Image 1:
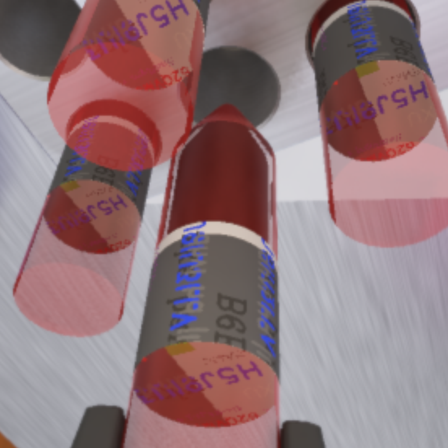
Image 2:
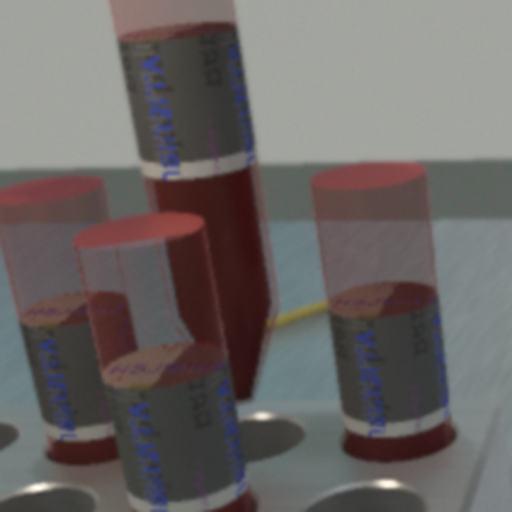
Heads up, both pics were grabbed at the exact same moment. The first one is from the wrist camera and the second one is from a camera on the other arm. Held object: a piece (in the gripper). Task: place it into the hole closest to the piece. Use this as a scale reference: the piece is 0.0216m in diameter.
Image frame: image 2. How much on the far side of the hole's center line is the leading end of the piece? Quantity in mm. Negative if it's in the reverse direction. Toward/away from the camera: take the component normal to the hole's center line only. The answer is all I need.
0.0
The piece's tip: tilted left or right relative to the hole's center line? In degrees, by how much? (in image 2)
0.0°
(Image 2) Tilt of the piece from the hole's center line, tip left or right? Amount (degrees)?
0.0°
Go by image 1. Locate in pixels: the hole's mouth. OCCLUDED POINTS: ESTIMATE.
(228, 94)
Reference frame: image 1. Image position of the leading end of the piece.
(227, 114)
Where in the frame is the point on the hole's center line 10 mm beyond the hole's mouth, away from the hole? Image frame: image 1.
(226, 118)
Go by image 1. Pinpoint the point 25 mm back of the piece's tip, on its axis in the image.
(221, 183)
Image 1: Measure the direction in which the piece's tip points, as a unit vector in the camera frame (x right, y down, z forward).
[0.07, -0.70, 0.71]
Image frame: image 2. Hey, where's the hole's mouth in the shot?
(248, 438)
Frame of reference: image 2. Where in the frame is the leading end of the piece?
(241, 400)
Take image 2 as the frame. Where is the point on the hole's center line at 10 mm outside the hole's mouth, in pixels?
(240, 393)
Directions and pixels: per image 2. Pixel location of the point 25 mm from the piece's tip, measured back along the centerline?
(221, 284)
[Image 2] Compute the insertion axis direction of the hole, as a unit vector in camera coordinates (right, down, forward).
[0.08, 0.91, 0.40]
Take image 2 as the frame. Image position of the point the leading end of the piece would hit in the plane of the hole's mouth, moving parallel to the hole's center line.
(247, 438)
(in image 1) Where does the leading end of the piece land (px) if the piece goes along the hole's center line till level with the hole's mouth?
(228, 94)
